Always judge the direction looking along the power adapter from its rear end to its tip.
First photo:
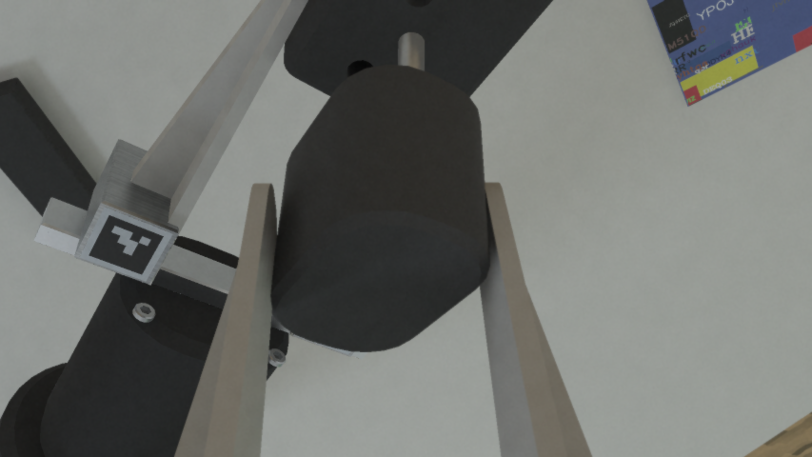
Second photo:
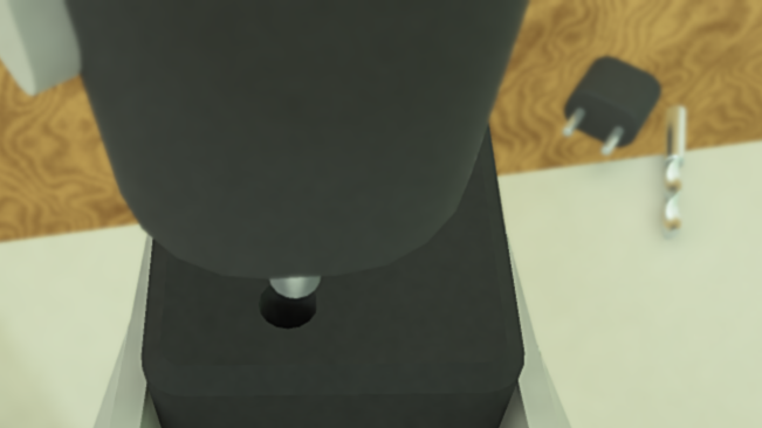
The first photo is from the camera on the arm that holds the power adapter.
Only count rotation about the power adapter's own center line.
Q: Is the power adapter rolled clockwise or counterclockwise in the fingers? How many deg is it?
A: 29.1° clockwise
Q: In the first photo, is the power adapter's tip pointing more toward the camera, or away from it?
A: away
